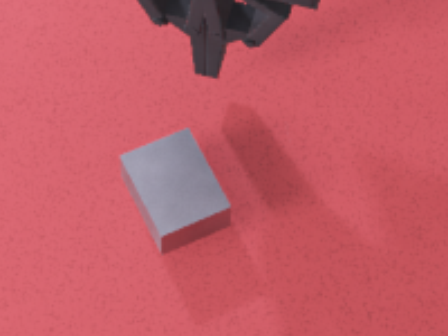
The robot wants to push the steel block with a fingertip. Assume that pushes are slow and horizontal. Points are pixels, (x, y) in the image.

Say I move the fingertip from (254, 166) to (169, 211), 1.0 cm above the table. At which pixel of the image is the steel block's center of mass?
(175, 190)

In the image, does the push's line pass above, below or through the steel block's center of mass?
Below it

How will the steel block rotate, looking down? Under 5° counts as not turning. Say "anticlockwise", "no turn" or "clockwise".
clockwise
